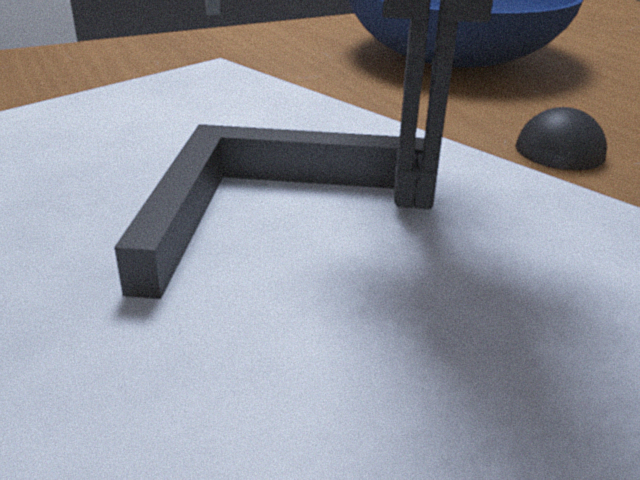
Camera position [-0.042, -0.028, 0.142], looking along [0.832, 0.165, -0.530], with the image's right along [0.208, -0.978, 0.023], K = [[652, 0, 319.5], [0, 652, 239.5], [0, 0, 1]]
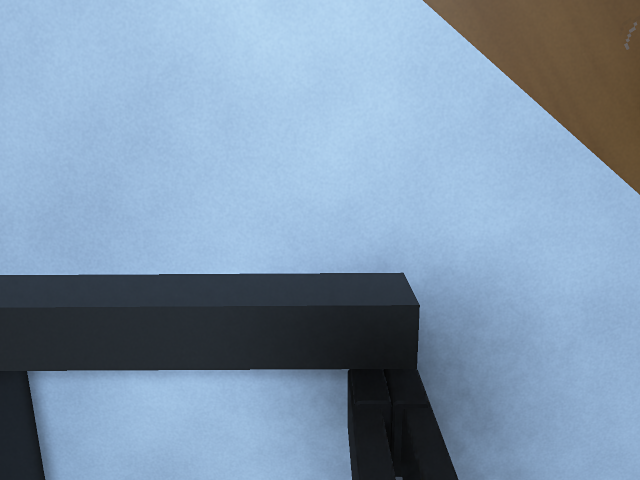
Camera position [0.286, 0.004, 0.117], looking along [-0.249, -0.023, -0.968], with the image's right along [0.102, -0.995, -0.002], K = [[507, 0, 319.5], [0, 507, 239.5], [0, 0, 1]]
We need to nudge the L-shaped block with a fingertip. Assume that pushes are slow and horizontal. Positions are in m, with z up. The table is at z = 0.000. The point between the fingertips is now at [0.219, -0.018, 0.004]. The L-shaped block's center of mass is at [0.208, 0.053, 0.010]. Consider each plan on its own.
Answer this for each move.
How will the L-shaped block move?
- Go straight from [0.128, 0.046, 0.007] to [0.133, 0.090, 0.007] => It slides, and turns clockwise by about 20° (seen from above).
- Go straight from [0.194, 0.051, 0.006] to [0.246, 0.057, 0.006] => It slides along with almost no turn.
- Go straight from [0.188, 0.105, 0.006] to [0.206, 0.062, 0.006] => It slides along with almost no turn.
